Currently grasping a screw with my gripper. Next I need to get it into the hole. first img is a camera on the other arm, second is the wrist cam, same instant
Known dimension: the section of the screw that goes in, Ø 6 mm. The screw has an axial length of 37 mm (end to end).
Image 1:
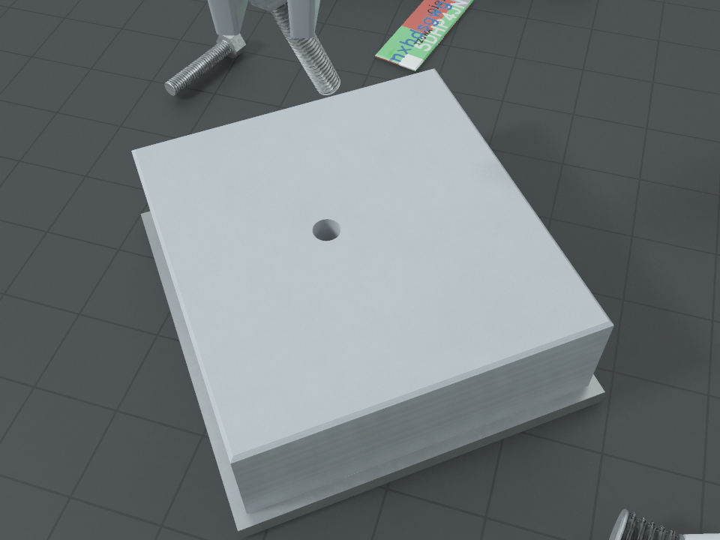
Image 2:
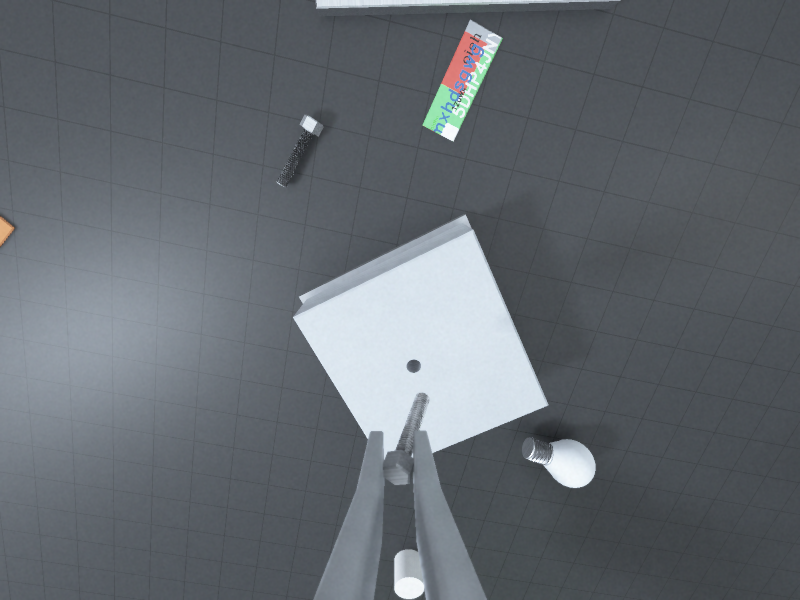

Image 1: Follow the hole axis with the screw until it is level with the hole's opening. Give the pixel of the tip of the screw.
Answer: x=335, y=207
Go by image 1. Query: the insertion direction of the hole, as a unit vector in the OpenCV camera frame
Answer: [0.02, 0.61, 0.79]
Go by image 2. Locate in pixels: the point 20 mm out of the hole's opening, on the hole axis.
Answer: x=415, y=386
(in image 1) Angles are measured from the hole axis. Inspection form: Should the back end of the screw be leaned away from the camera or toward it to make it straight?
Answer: The back end should be leaned 9.2° away from the camera.
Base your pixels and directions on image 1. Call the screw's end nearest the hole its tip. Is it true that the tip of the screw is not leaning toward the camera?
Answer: Yes
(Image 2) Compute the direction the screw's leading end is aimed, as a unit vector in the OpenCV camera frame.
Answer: [0.29, -0.47, 0.84]
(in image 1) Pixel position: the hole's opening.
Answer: x=326, y=229
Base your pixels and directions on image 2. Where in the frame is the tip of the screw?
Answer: x=422, y=397
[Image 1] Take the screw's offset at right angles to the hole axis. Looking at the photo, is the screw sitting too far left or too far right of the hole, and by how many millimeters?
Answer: Too far right, 2.7 mm
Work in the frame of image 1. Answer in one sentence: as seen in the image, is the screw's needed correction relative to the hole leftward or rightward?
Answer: Its needed correction is leftward.
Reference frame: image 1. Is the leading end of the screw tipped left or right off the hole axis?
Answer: right
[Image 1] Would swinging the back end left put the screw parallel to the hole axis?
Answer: no
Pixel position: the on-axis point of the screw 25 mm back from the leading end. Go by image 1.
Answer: x=286, y=10
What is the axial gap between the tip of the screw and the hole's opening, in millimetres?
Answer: 42.5 mm
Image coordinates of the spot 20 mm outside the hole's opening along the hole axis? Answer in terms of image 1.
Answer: x=323, y=177
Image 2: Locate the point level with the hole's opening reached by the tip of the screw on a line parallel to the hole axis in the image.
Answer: x=417, y=352
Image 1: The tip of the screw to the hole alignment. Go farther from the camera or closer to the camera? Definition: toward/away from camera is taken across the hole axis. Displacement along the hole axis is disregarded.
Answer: closer
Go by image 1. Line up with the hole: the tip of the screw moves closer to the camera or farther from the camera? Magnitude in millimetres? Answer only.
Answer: closer, 7.7 mm
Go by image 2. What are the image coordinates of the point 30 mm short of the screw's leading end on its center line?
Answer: x=401, y=458
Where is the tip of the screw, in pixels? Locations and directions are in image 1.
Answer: x=329, y=85
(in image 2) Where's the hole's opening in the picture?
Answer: x=413, y=366
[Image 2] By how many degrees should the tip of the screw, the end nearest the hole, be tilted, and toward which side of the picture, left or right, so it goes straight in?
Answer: 18.4° to the left
